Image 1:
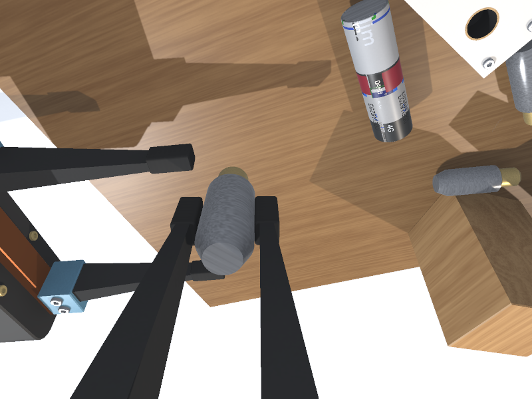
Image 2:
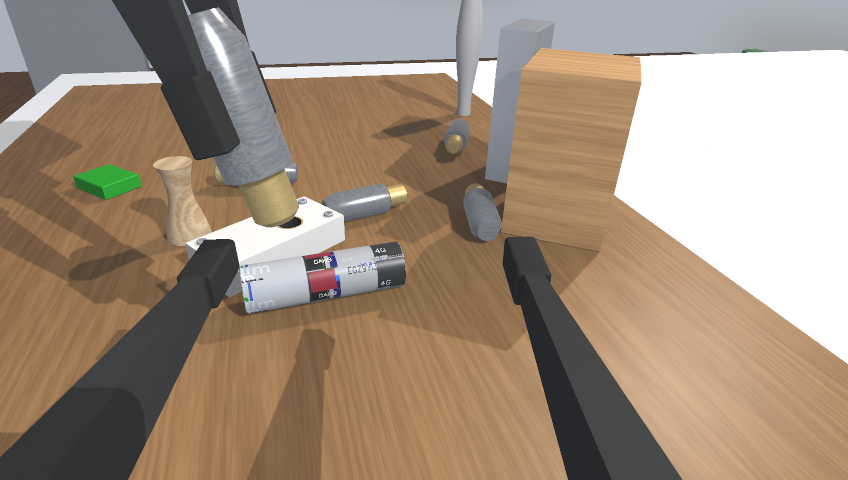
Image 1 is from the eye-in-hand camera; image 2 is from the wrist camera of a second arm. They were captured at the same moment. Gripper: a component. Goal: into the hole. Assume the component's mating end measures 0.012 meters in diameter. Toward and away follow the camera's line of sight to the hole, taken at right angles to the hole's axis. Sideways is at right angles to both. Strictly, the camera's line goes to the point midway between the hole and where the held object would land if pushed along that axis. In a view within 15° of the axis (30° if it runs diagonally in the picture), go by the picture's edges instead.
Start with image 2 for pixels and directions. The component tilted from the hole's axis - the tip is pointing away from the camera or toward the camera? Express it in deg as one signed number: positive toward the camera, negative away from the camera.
7
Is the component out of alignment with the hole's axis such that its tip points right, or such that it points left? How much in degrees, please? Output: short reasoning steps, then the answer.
Tip at x=279, y=219
50 mm back along its center line: x=194, y=16
If it were straight, that would be at x=253, y=10
The difference has a component of 61.7 px left
At about 4.96 px/mm, that's 61.7 / 4.96 = 12.4 mm
Its back end leans asin(12.4 / 50) = 14° that way, so its tip points right
=> Right, 14 degrees
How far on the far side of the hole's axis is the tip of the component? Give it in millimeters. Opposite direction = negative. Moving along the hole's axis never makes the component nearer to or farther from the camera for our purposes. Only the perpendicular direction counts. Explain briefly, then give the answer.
Image 2: tip at x=279, y=219, hole at x=289, y=222
Image 1: tip at x=233, y=178, hole at x=481, y=24
Let g be the gap along the axis, d the offset away from image 2's camera, and s the offset to the right in image 2
s ≈ -3.1 mm
In image 2 it looks 1.0 mm out along the axis: 0.88 g + 0.47 d = 1.0
In image 1 it looks 88.2 mm across the axis (down is positive): -0.79 d + 0.62 s = 88.2
Solving: g = 62.1 mm, d = -114.1 mm
=> -114.1
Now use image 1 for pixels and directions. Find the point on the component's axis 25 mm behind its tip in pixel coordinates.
x=229, y=211
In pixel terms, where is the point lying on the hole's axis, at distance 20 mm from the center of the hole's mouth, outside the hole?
x=502, y=42
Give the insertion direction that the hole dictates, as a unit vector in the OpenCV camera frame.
[0.00, -0.71, 0.71]
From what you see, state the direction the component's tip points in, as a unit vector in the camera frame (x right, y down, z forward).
[-0.02, -0.49, 0.87]
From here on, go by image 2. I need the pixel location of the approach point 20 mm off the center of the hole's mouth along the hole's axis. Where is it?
x=285, y=186
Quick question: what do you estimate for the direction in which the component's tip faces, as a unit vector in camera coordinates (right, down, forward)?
[0.24, 0.85, 0.46]
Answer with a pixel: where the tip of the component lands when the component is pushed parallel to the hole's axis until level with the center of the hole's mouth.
x=300, y=389
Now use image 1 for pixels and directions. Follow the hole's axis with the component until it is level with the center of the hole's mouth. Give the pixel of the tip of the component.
x=241, y=97
